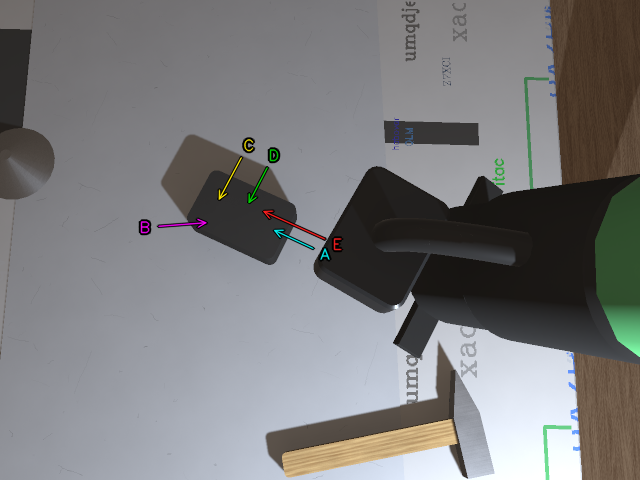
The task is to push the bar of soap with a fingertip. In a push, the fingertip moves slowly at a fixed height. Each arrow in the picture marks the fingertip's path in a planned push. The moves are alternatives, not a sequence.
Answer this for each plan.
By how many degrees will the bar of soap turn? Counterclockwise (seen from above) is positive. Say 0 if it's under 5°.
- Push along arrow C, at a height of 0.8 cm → 25
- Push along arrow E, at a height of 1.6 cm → 6
